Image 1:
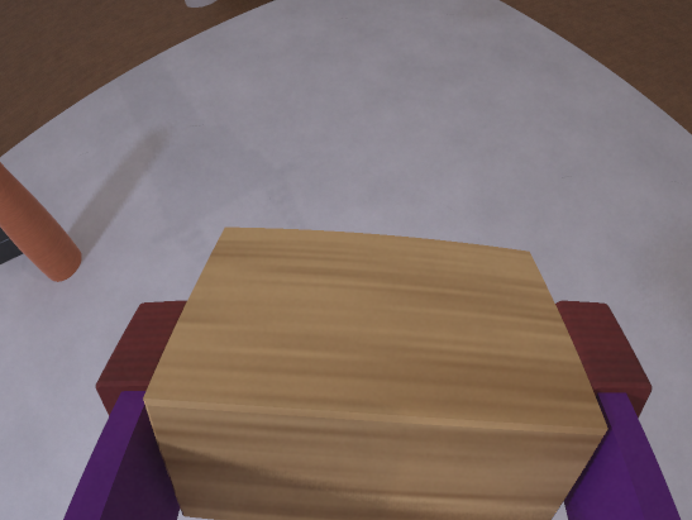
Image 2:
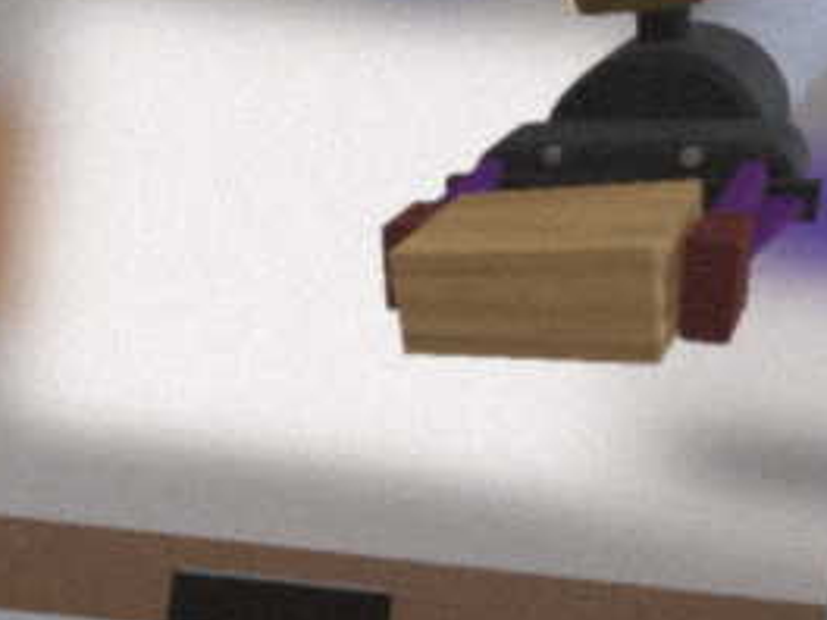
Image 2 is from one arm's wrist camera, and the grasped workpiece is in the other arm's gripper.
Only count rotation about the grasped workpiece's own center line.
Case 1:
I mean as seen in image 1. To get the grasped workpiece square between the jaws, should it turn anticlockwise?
yes
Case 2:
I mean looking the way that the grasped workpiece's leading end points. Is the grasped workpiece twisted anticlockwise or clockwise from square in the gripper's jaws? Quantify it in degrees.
clockwise, 5.1°
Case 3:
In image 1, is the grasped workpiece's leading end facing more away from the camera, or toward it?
away
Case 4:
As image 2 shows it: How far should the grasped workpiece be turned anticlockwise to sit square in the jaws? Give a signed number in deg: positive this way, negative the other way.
-5.1
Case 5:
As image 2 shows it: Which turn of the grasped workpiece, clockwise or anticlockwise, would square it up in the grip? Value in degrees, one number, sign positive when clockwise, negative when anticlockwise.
+5.1
